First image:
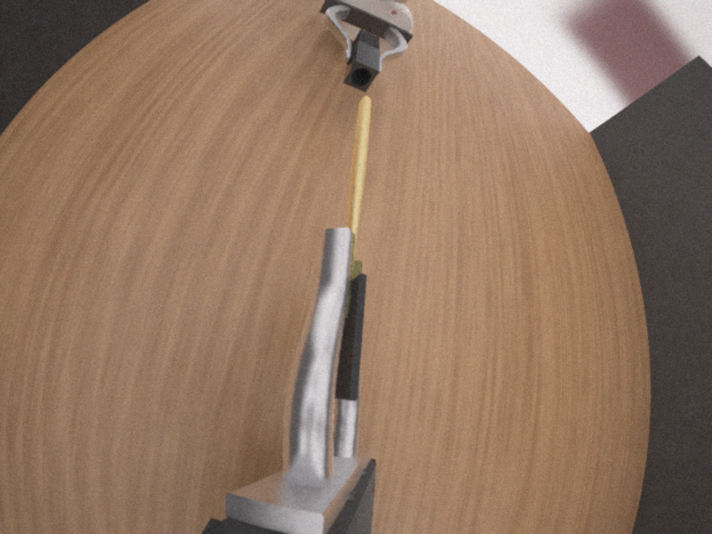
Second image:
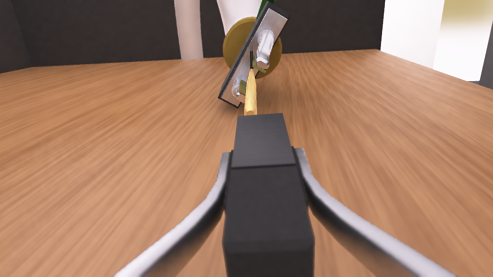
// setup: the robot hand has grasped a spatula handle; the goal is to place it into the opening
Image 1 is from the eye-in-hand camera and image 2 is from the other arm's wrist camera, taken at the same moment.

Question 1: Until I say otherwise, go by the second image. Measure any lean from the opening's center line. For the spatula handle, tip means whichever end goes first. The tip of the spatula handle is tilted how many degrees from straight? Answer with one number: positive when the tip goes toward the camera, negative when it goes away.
+3°
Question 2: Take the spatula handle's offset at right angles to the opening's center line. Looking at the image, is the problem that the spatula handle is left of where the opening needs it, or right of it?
It's left of it.
